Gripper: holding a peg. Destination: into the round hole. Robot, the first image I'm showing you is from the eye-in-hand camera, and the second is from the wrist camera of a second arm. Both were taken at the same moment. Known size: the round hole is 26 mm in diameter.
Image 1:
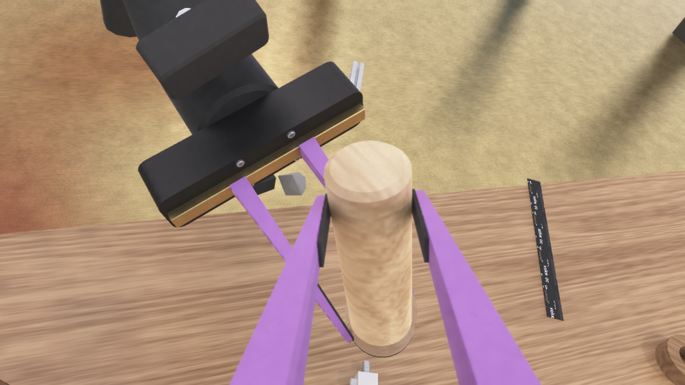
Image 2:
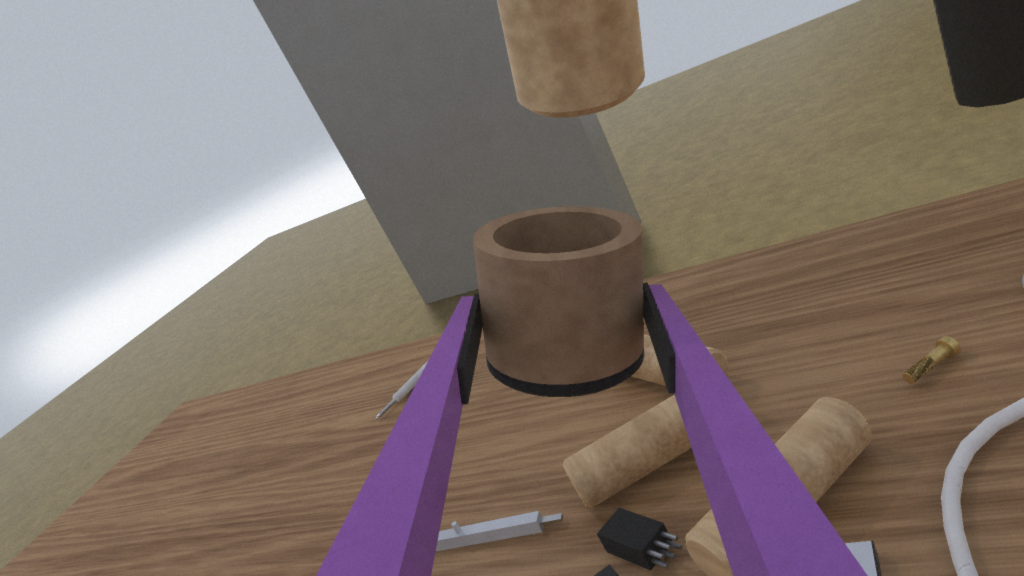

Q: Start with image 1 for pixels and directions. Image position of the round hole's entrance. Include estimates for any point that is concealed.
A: [381, 309]
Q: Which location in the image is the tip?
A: [380, 319]
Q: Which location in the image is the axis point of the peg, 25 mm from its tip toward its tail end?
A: [377, 286]
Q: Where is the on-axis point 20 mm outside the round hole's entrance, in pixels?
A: [380, 296]
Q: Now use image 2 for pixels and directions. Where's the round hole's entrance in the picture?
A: [556, 230]
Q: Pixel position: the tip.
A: [581, 94]
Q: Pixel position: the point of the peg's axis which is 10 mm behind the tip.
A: [573, 44]
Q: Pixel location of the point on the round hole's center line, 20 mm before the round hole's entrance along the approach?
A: [550, 131]
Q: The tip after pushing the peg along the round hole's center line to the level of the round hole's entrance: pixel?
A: [587, 215]
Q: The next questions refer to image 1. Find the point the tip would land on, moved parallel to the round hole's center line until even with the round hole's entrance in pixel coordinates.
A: [381, 333]
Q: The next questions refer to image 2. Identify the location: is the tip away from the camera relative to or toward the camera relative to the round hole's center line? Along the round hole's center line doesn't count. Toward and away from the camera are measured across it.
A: away
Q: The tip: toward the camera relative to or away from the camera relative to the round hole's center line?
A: away
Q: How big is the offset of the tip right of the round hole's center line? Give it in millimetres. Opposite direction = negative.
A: 6
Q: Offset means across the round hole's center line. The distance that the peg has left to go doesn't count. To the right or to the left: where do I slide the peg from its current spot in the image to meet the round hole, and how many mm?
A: To the left, 6 mm
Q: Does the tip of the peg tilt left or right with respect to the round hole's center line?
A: right
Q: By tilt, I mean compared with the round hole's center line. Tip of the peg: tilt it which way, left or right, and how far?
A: 6.2° to the left
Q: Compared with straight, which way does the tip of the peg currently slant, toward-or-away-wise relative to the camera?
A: Away from the camera
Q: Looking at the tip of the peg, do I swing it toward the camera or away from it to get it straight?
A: Toward
